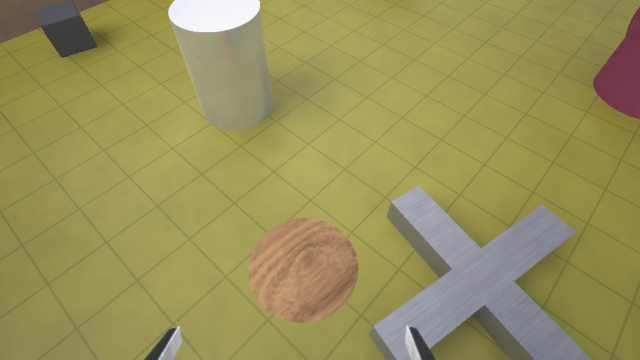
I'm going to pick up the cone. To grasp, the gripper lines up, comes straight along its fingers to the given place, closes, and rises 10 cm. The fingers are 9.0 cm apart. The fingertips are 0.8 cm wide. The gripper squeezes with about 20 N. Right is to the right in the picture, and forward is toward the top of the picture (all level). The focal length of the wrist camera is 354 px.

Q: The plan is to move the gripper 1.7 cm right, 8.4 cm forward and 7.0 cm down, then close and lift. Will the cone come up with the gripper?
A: No.

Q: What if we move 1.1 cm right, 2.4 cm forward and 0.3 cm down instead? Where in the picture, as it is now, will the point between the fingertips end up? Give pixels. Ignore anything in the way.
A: [321, 278]

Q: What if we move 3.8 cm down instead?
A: [297, 353]

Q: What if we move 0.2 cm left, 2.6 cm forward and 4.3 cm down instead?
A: [296, 302]

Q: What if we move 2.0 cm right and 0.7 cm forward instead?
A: [342, 316]
